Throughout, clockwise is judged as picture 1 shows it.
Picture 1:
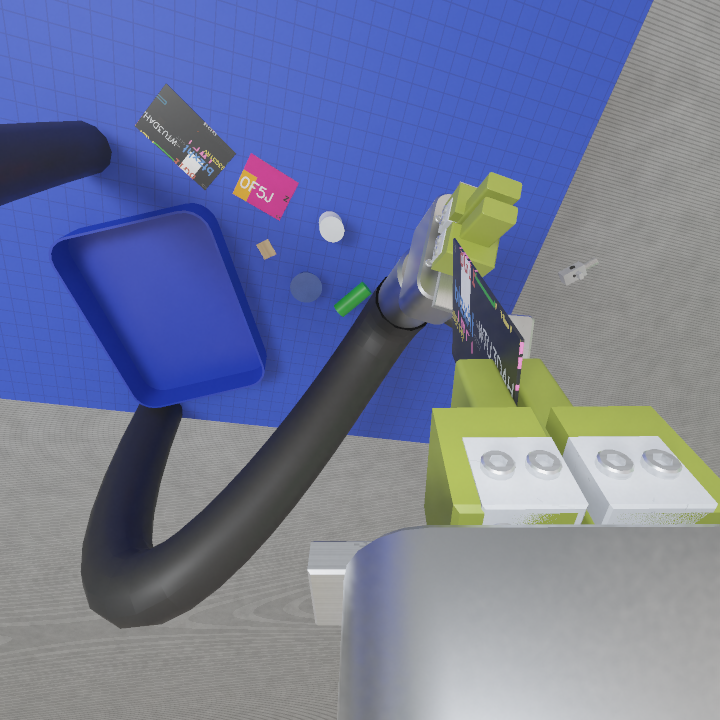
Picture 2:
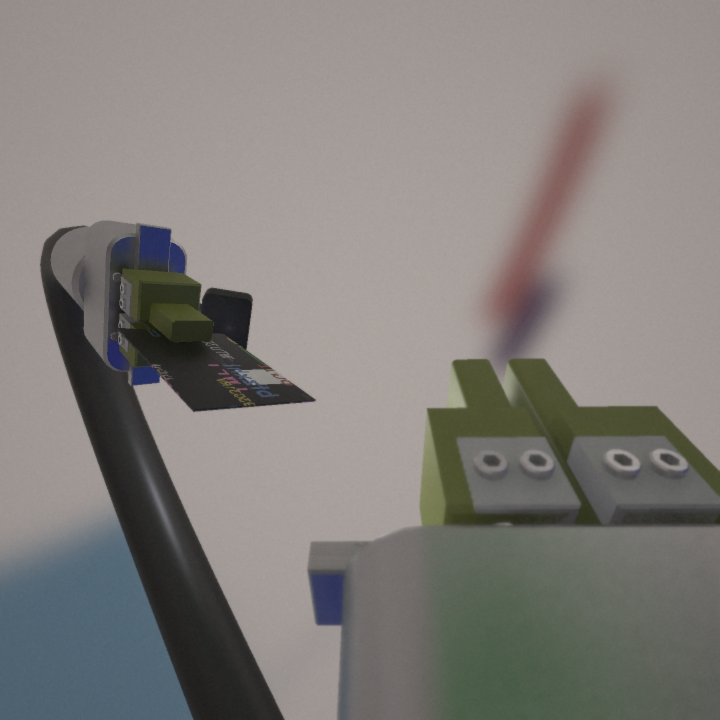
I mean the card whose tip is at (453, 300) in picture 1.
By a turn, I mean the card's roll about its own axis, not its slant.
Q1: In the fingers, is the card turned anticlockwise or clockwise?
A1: anticlockwise
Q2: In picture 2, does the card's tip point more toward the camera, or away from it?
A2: toward
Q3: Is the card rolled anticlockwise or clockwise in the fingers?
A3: anticlockwise
